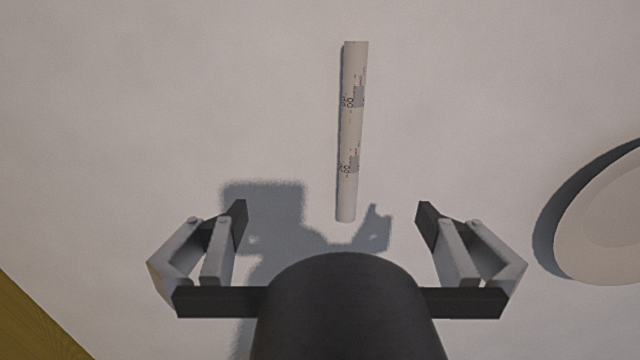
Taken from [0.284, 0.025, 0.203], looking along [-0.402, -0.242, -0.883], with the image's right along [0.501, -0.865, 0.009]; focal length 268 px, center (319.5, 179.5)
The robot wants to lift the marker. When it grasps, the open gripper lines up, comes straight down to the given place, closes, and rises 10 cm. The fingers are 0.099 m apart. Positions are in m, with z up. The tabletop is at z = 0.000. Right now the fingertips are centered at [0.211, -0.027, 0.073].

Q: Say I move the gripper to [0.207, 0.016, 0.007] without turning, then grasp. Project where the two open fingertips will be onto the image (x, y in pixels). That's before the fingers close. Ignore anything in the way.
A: [212, 141] and [341, 143]

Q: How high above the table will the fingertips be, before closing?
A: 0.007 m

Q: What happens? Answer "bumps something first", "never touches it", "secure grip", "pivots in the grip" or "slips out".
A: bumps something first

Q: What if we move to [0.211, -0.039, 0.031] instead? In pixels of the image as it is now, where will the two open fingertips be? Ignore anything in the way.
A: [275, 184] and [410, 185]

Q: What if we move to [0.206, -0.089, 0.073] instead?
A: [333, 255] and [485, 256]

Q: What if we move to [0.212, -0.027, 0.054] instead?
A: [255, 191] and [407, 193]

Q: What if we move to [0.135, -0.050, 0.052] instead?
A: [243, 276] and [368, 277]

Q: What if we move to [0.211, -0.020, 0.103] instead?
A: [219, 239] and [425, 241]

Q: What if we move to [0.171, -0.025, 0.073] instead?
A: [220, 253] and [374, 254]

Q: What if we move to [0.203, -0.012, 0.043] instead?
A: [232, 185] and [378, 187]

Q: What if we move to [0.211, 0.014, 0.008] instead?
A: [216, 139] and [346, 140]
